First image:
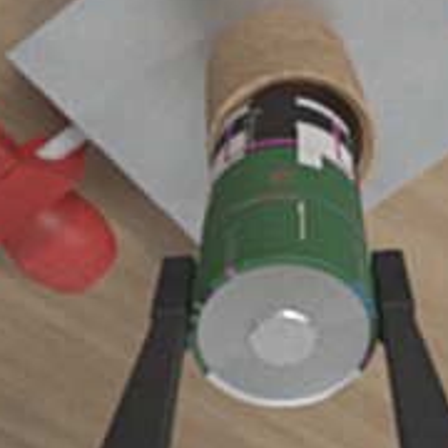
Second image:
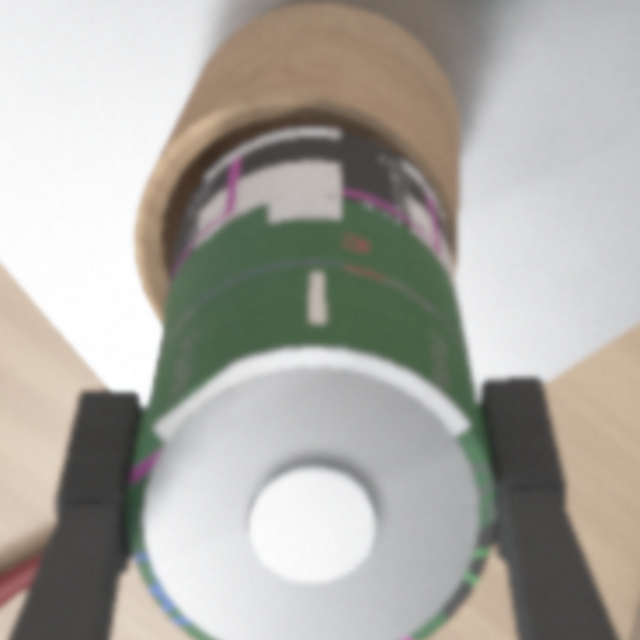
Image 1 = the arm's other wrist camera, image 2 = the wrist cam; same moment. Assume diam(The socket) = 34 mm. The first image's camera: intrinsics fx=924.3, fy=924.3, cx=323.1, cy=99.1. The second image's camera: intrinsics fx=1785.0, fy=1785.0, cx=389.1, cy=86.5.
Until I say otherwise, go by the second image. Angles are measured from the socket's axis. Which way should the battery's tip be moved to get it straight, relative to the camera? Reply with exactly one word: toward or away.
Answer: toward
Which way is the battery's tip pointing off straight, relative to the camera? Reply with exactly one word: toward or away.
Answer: away
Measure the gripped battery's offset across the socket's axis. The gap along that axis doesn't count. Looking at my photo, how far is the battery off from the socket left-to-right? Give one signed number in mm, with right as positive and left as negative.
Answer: +2.4 mm
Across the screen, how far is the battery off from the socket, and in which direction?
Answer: 2.4 mm to the right
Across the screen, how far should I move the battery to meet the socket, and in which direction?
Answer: 2.4 mm to the left
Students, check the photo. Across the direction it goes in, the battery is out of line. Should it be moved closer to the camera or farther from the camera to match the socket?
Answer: Farther
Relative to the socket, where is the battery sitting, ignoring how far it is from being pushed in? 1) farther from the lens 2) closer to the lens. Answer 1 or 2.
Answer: 2
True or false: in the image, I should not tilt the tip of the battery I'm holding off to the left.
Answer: True
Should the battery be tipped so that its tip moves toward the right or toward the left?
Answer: Its tip should move toward the right.
